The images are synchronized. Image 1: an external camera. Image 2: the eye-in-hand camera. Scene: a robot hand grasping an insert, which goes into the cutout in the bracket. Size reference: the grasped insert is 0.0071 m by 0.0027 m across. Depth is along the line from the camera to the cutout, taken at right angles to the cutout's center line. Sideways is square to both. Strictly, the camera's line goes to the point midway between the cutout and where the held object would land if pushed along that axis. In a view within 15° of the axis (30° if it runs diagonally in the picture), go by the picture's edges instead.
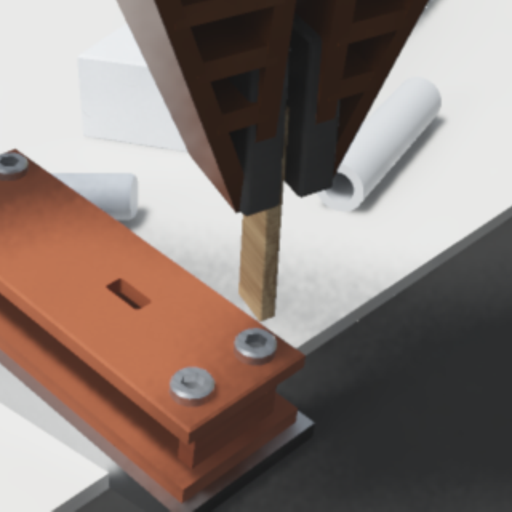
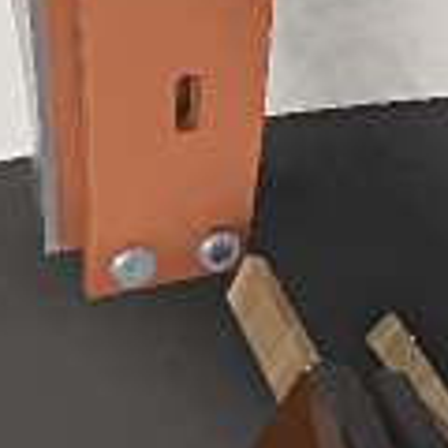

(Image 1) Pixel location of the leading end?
(256, 304)
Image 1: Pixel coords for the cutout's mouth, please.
(128, 294)
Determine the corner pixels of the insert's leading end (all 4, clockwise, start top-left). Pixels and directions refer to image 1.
(237, 292), (253, 286), (276, 316), (259, 322)
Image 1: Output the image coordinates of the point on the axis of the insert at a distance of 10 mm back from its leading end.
(259, 252)
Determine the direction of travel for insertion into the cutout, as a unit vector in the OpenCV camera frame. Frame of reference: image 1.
[-0.14, 0.91, 0.40]
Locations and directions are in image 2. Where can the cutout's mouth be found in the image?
(188, 104)
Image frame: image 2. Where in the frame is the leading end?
(244, 277)
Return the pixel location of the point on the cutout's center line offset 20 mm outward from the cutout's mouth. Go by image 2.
(274, 199)
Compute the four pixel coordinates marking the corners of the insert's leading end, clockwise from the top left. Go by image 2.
(246, 255), (263, 257), (242, 299), (225, 297)
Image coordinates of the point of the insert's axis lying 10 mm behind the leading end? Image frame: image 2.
(274, 333)
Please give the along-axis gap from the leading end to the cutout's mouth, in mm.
8.2
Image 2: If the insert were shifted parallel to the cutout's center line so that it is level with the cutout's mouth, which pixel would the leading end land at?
(216, 239)
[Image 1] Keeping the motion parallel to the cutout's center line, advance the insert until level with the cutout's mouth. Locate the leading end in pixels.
(251, 347)
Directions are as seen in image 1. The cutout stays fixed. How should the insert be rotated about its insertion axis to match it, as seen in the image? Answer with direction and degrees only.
counterclockwise 16 degrees
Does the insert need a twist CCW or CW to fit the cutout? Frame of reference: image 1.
It needs a 16° twist CCW.
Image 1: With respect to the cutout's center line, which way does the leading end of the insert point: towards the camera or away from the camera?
Away
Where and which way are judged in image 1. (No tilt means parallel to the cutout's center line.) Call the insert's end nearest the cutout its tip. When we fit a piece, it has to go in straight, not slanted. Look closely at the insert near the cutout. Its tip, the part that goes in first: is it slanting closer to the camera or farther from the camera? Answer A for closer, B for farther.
B
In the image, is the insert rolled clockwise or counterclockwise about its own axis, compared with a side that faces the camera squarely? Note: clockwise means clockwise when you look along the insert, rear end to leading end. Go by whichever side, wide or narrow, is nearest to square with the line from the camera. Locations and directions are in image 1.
Counterclockwise
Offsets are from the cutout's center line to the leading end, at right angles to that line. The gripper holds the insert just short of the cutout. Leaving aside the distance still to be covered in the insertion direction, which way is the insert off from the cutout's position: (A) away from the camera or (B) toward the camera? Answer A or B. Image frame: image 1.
B
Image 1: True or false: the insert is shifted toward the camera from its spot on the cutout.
True
